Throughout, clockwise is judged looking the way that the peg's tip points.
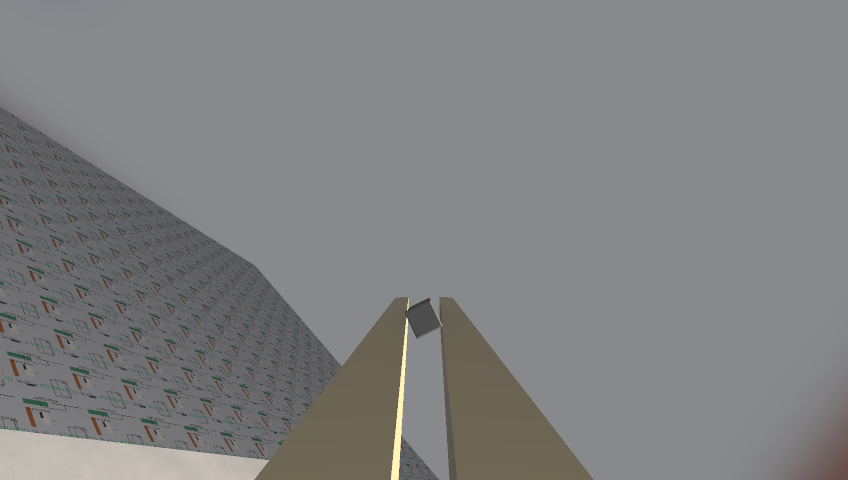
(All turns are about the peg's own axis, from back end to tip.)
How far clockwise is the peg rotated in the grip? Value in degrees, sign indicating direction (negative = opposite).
-26
